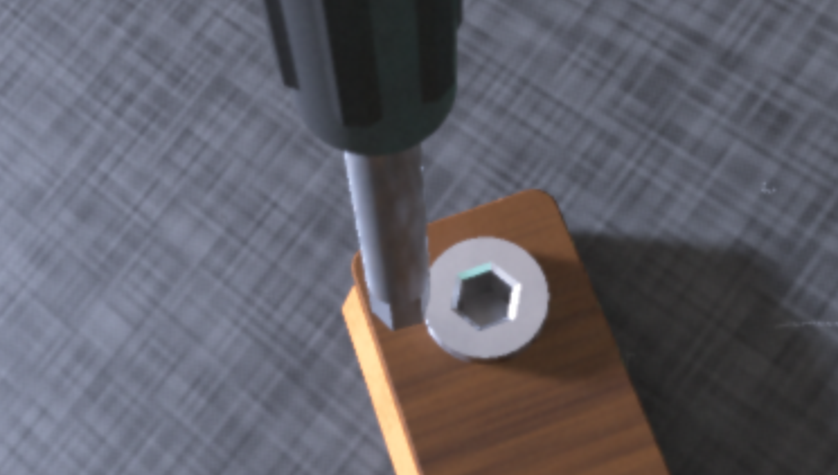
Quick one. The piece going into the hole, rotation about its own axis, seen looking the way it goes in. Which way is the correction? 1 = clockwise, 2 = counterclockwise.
2
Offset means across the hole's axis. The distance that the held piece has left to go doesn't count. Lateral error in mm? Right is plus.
-10.7 mm
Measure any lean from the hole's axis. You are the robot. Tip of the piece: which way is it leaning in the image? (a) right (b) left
b
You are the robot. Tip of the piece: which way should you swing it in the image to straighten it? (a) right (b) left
a
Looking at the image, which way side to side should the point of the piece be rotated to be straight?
Right
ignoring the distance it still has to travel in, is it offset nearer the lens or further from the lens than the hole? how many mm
nearer the lens, 2.6 mm
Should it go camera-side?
No.
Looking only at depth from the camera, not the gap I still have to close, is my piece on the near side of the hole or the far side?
It's on the near side.
